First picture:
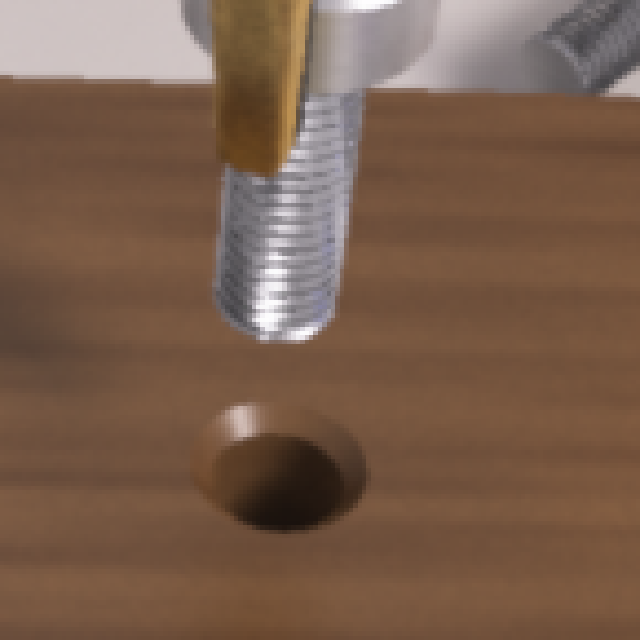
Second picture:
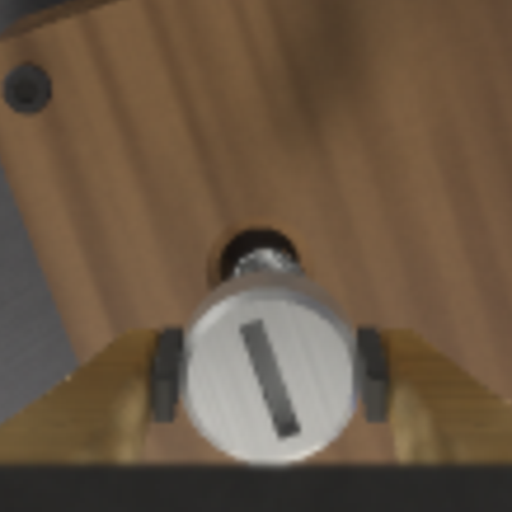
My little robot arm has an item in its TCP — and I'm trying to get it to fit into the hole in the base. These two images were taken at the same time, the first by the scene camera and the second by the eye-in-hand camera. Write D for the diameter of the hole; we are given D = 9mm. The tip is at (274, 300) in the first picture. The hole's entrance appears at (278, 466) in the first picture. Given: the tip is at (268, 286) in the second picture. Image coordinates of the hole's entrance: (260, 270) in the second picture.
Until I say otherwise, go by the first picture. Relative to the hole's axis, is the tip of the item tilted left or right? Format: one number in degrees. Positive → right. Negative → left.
0.4
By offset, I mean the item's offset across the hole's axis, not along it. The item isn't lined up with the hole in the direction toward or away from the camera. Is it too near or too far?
Too far
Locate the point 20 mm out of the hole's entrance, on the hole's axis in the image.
(308, 245)
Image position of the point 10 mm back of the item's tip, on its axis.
(287, 186)
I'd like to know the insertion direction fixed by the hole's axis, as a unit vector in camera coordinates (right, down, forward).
[-0.08, 0.65, 0.75]
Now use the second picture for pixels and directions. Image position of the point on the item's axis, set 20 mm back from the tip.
(269, 341)
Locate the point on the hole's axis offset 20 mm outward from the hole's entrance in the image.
(265, 318)
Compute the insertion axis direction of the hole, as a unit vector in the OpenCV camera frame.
[-0.03, -0.25, 0.97]
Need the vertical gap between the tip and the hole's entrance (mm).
14
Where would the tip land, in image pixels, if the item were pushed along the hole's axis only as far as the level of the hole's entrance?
(264, 254)
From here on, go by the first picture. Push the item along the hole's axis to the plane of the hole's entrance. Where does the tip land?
(254, 455)
